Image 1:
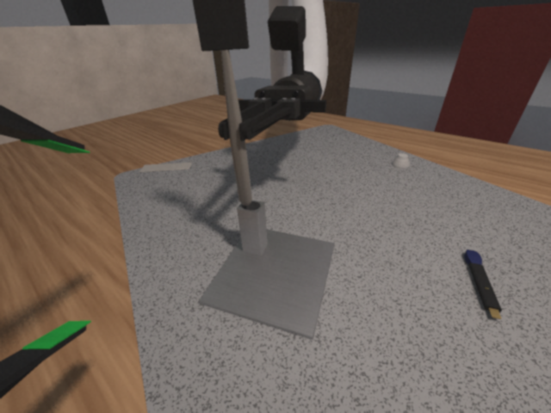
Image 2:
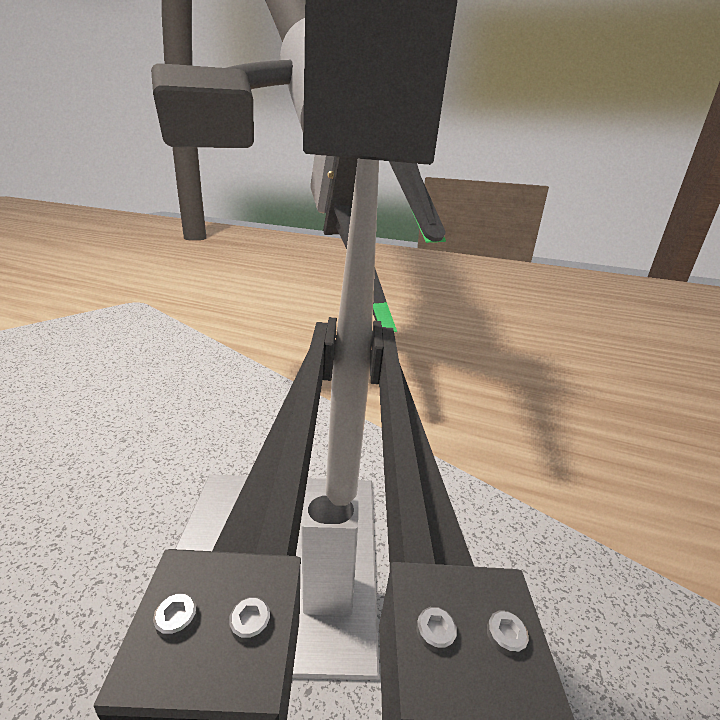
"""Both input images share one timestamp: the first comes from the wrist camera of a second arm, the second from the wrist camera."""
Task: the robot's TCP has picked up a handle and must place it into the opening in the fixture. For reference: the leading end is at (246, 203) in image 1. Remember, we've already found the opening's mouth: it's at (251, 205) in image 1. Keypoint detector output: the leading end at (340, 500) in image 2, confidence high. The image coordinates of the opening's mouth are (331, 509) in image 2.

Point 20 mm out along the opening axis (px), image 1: (248, 184)
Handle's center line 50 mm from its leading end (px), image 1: (238, 145)
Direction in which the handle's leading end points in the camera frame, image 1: [0.06, 0.84, 0.54]
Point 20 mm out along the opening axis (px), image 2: (332, 465)
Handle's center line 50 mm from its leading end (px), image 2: (350, 378)
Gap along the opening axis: 2 mm
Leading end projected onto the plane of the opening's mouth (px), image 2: (340, 505)
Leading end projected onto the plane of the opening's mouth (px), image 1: (246, 206)

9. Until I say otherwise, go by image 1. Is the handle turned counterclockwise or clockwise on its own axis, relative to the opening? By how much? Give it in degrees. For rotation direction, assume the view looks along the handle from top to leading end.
Counterclockwise, 3 degrees

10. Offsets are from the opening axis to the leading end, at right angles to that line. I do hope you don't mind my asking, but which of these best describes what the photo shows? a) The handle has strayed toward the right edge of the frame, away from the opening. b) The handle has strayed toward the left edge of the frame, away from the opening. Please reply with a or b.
b

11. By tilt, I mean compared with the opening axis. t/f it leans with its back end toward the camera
false

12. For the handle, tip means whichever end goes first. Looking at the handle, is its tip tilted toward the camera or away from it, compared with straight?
toward
